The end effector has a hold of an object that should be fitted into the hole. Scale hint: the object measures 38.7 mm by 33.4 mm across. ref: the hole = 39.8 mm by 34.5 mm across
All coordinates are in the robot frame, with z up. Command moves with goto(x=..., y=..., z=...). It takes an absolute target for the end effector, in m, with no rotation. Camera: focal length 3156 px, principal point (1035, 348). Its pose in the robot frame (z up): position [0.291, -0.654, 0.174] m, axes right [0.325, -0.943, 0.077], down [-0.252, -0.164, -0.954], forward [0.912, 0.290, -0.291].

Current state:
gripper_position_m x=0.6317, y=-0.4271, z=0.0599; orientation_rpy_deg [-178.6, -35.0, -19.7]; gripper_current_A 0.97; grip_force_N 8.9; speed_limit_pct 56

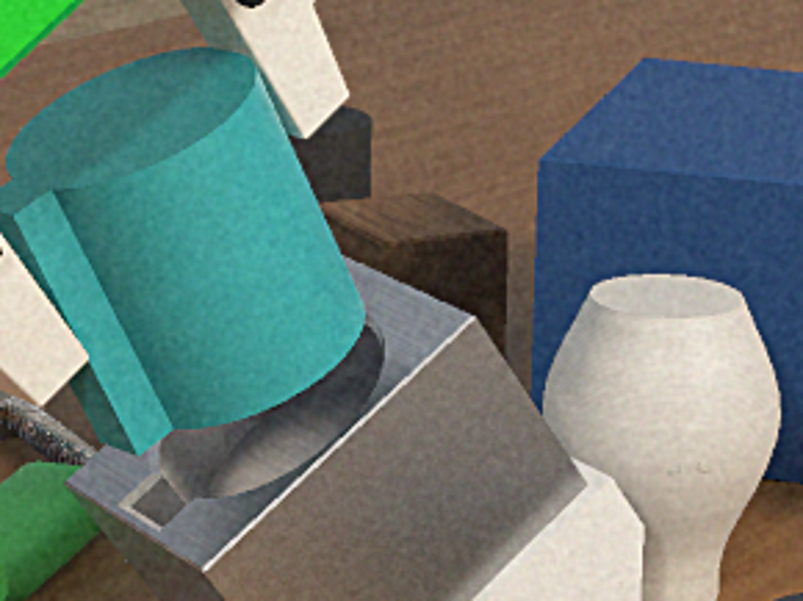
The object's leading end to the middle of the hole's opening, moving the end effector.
goto(x=0.6409, y=-0.4245, z=0.0503)
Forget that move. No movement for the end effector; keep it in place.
goto(x=0.6317, y=-0.4271, z=0.0599)
